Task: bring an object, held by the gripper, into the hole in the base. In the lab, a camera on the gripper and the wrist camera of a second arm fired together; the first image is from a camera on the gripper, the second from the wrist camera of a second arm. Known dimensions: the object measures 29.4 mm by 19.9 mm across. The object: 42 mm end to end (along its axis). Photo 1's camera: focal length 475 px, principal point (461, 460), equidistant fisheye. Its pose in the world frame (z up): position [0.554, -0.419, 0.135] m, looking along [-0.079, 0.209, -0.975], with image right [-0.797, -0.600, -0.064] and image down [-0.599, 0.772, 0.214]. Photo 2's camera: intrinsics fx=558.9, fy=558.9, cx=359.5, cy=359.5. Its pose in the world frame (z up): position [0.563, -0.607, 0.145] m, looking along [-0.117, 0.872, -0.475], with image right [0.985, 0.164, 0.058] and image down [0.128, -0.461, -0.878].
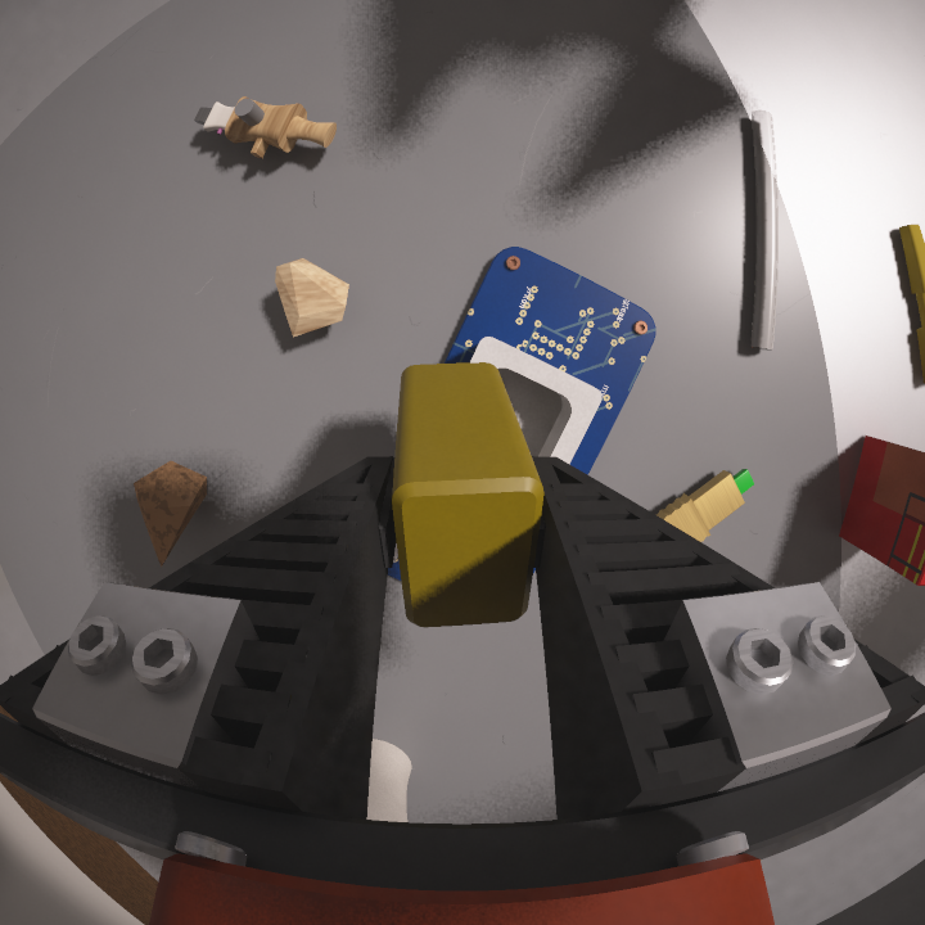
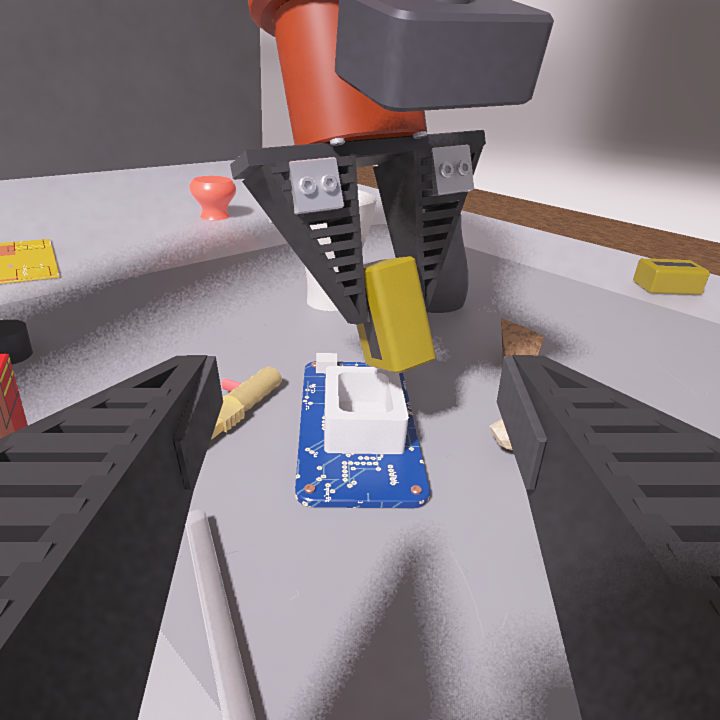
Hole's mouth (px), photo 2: (364, 391)
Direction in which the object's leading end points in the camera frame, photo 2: [0.23, 0.94, 0.23]
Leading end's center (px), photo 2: (400, 363)

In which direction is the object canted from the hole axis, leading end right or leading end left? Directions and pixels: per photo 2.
Right
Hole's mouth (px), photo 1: (507, 441)
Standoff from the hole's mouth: 14.1 mm

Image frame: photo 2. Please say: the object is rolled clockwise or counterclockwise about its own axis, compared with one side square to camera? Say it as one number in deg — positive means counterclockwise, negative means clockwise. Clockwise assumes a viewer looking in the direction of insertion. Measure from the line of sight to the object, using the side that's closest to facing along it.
27

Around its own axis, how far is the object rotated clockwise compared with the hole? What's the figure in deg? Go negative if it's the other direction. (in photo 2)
-25
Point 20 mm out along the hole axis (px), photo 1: (510, 458)

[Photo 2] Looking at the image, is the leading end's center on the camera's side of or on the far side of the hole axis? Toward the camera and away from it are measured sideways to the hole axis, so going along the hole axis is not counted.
Far side

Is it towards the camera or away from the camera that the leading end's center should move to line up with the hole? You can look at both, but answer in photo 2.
Towards
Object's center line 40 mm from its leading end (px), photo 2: (378, 268)
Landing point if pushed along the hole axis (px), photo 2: (397, 391)
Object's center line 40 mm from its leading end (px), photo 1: (467, 557)

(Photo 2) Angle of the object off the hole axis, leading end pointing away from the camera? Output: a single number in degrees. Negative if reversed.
-14

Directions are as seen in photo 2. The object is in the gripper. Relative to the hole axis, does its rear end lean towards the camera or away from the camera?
Away
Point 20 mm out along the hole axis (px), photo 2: (367, 349)
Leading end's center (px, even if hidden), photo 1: (450, 425)
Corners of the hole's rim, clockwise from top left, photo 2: (337, 371), (387, 373), (394, 412), (338, 411)
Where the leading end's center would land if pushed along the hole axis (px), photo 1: (455, 417)

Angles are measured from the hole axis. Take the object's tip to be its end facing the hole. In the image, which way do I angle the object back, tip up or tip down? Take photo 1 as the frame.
Tip down

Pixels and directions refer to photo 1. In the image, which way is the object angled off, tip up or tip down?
Tip up
